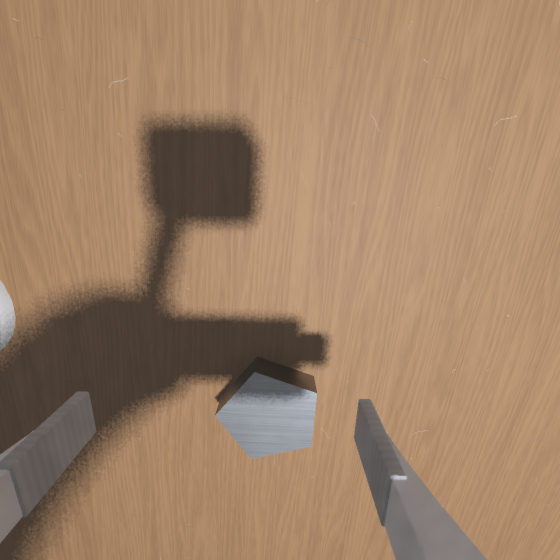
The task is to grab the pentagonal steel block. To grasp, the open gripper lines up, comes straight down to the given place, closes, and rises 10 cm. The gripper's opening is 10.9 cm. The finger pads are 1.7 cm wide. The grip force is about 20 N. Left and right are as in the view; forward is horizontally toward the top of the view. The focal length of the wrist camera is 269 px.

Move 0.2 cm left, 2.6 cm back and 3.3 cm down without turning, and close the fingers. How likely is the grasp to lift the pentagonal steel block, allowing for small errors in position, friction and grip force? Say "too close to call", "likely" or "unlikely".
unlikely

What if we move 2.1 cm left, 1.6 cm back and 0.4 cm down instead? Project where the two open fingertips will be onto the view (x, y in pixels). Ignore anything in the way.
[60, 434] and [304, 440]

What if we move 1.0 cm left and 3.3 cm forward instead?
[51, 339] and [336, 347]
